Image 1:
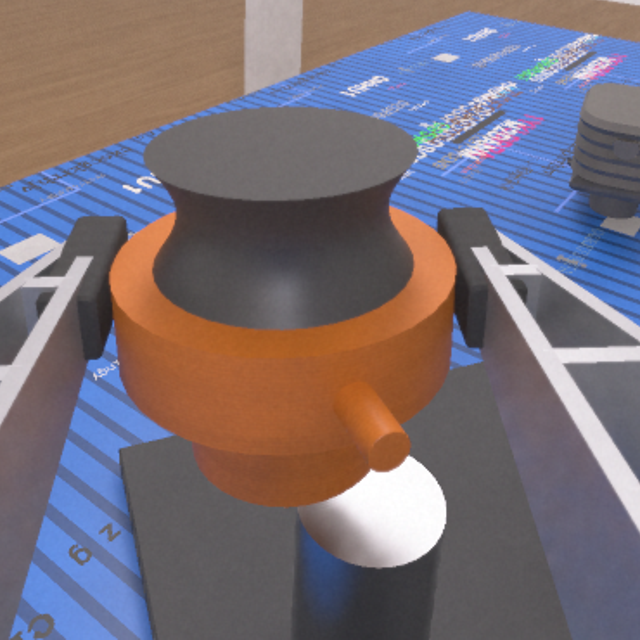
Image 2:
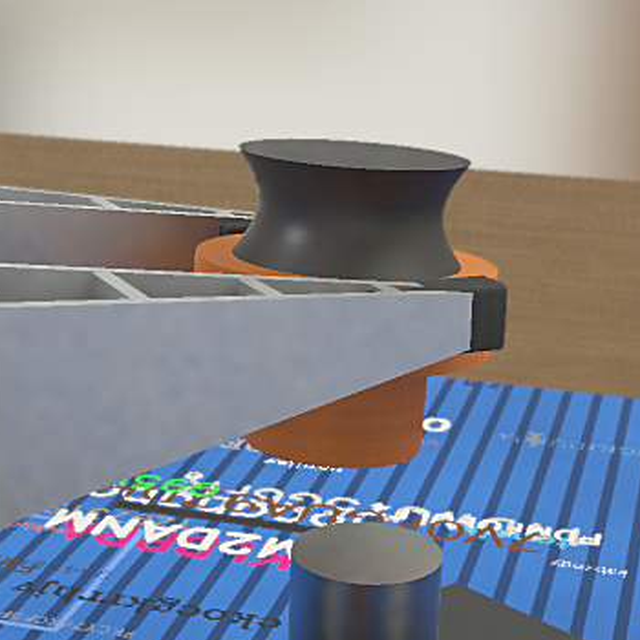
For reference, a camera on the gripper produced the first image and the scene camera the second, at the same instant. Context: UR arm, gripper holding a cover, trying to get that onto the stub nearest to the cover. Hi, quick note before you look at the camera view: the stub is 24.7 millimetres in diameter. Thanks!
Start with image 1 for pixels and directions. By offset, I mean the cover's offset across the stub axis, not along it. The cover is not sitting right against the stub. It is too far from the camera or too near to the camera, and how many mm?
Too near to the camera, by 2 mm.
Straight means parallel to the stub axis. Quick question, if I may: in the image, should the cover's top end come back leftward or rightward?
It should come back 3° rightward.
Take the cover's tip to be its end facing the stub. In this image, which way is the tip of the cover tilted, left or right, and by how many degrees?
Right, 3 degrees
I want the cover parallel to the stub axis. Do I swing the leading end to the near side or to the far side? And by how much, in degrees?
far side, 3°
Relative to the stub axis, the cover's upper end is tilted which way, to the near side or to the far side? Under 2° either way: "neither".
far side
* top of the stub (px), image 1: [371, 500]
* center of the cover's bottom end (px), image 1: [287, 434]
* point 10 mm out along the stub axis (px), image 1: [375, 453]
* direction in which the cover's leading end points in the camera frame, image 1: [0.01, 0.95, 0.31]
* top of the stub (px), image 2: [366, 551]
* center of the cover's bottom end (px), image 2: [331, 441]
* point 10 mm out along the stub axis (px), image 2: [369, 494]
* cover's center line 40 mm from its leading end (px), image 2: [350, 205]
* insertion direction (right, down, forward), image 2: [-0.02, 0.95, 0.30]
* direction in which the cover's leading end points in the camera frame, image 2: [-0.07, 0.97, 0.23]
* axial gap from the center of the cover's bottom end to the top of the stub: 14 mm
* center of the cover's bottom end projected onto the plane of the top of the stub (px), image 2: [328, 519]
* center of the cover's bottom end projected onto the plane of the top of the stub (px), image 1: [285, 501]
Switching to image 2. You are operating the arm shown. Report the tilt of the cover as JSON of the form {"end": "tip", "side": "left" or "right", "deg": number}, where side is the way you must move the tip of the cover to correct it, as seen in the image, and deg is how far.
{"end": "tip", "side": "right", "deg": 2}
